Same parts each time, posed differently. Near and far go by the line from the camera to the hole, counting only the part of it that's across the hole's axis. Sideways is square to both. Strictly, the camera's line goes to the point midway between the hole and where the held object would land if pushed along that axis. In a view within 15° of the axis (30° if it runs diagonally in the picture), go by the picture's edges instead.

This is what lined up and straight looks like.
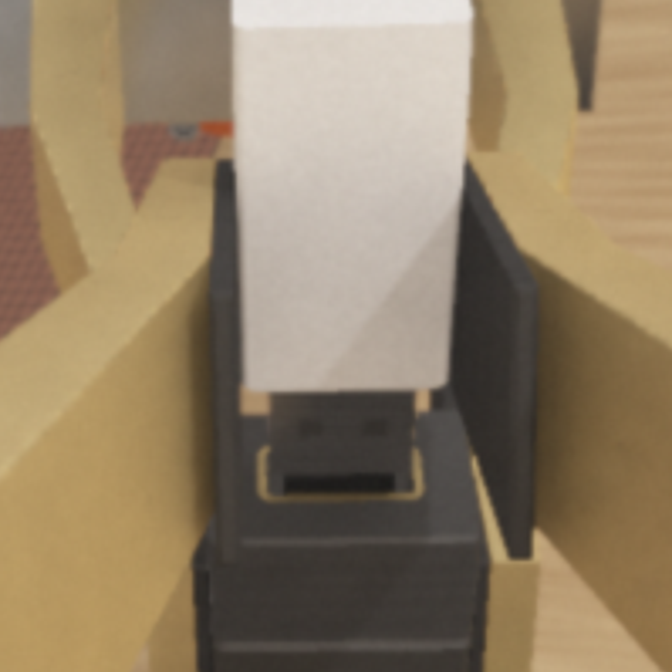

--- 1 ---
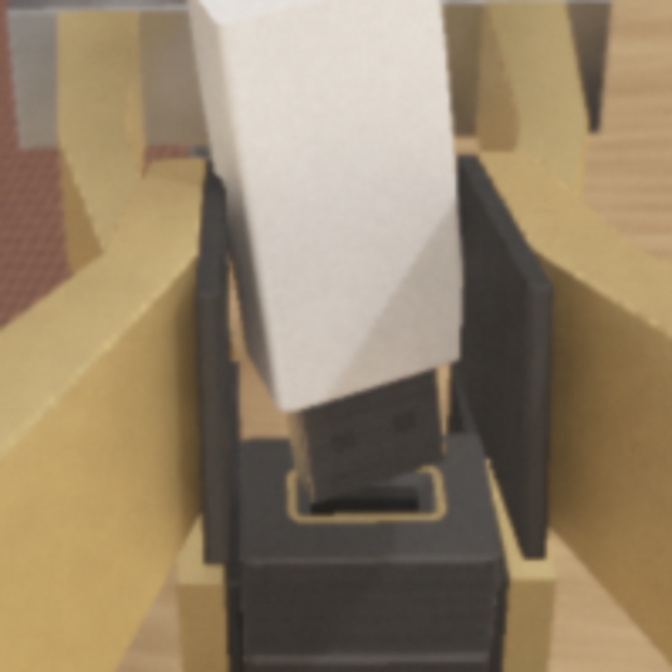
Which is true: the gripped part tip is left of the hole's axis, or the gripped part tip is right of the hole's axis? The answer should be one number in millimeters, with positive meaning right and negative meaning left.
+0.4

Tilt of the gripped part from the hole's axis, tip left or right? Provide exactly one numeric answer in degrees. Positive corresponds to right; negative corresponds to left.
+7

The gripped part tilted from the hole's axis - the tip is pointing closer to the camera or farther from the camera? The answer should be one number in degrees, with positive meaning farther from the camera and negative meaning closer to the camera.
-5
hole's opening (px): (365, 494)

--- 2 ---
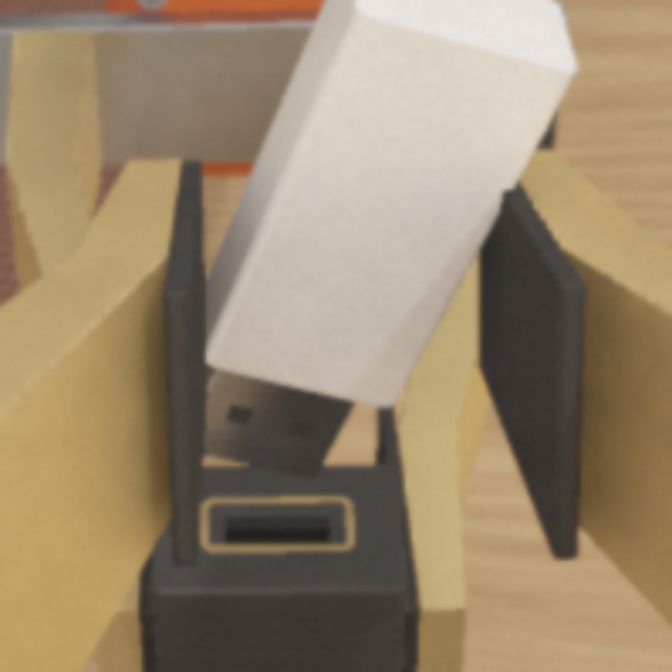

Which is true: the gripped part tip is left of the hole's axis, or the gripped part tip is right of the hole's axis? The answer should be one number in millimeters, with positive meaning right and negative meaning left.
-2.5

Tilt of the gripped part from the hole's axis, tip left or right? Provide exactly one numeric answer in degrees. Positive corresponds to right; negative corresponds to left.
-20

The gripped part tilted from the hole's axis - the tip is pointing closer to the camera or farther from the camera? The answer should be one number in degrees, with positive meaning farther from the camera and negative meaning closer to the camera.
0
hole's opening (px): (277, 524)

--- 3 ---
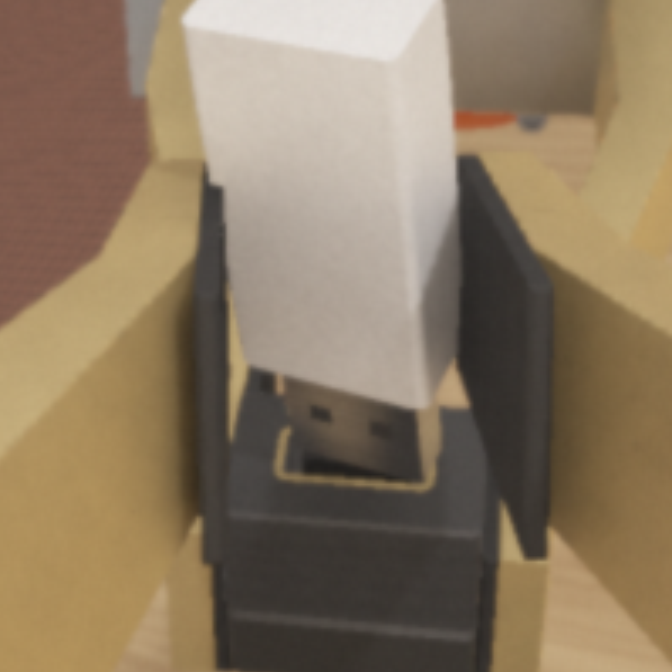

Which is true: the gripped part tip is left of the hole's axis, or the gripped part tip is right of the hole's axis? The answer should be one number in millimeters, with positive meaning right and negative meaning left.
+0.9

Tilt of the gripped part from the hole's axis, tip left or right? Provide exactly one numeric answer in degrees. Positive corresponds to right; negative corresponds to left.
+5

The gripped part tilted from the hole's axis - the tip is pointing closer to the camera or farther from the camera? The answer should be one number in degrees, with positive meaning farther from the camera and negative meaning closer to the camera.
+2
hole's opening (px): (355, 458)

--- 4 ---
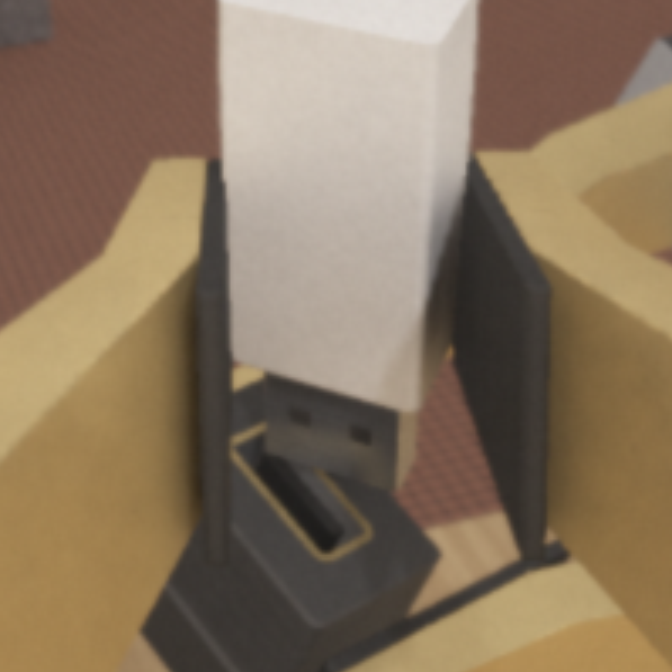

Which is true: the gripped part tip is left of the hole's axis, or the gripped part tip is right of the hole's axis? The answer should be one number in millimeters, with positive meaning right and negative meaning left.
+1.9

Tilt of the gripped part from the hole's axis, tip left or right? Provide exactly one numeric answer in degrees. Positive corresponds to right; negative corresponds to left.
+17
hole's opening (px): (298, 489)
